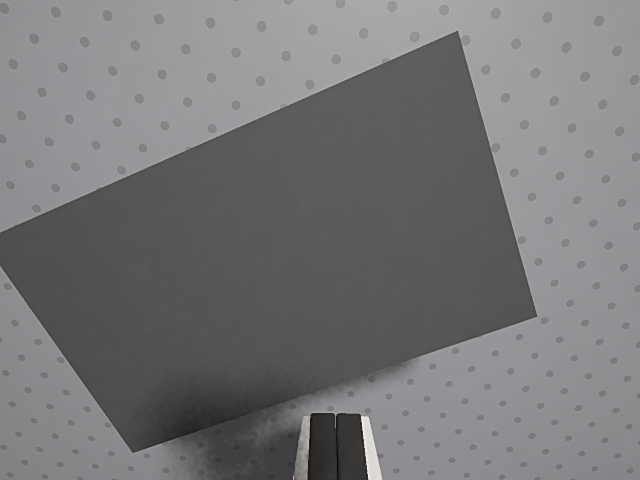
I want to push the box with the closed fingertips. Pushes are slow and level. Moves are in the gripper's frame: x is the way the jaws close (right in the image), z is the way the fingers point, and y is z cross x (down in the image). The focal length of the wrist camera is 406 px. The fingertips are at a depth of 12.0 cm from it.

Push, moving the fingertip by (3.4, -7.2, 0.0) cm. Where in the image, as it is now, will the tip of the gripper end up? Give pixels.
(484, 209)

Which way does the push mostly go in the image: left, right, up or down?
up

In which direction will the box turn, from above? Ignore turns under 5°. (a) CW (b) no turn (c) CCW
c

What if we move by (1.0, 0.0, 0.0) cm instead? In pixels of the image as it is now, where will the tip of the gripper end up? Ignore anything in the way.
(369, 446)

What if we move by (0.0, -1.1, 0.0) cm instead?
(335, 416)
